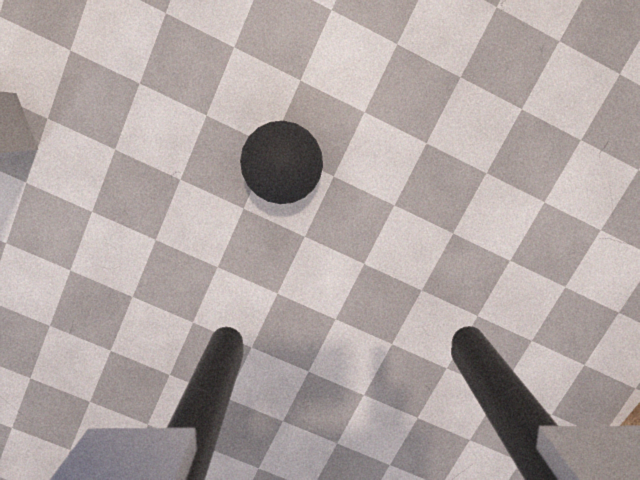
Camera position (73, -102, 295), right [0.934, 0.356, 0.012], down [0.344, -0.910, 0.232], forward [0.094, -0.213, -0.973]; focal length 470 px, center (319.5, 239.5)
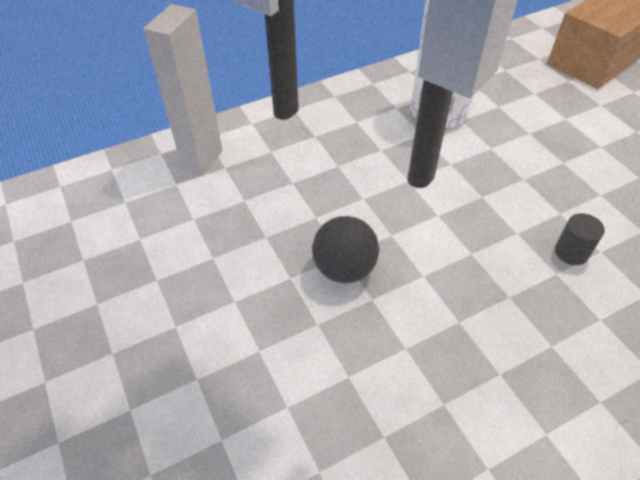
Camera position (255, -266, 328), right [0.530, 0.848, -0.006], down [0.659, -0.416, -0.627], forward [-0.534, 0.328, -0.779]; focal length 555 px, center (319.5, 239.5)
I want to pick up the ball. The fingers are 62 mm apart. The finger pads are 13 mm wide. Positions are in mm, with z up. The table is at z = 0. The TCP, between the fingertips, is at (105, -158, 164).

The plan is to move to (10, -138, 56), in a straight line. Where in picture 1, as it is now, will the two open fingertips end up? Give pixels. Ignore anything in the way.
(108, 150) and (233, 150)

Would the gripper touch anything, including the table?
No.
